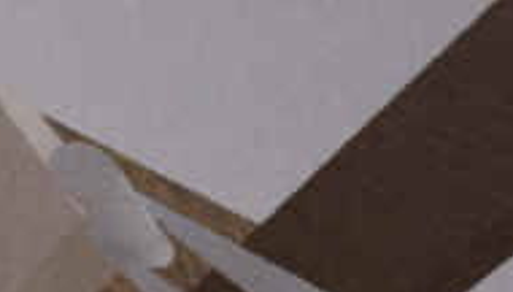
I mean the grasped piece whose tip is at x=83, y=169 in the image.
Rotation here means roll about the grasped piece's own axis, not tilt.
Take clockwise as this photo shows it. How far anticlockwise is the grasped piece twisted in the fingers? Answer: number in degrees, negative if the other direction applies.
5
